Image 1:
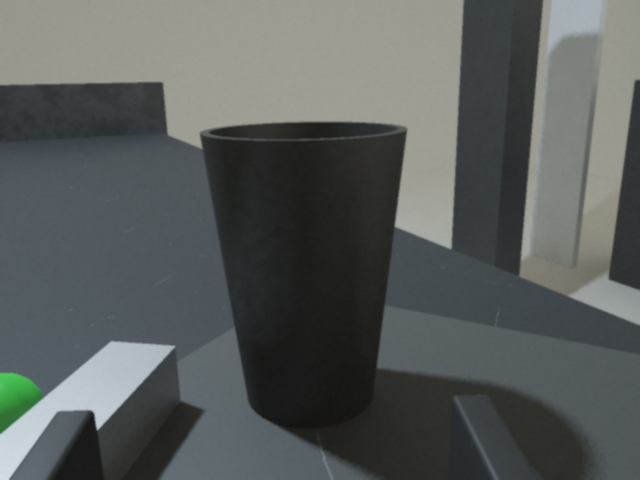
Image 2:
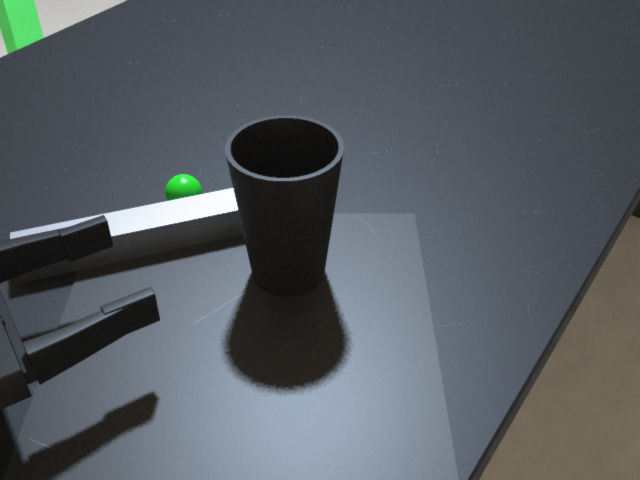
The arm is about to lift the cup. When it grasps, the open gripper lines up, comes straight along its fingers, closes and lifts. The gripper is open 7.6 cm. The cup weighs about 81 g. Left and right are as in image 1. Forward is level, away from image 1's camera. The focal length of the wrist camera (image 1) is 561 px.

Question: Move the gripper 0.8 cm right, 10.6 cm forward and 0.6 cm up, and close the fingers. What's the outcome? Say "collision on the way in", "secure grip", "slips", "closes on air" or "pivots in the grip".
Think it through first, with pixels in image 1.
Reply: Open fingertips: (219, 270) and (410, 264)
Their height above the table: 6.1 cm
Way in: clear.
The fingers overlap it by 2.6 cm from their tips.
Width at the pads: 6.6 cm
Once gripped, the pads press on it about 20° from head-on.
Weight: about 81 g
Center of mass: (307, 273)
The pads can hold that.
Answer: secure grip
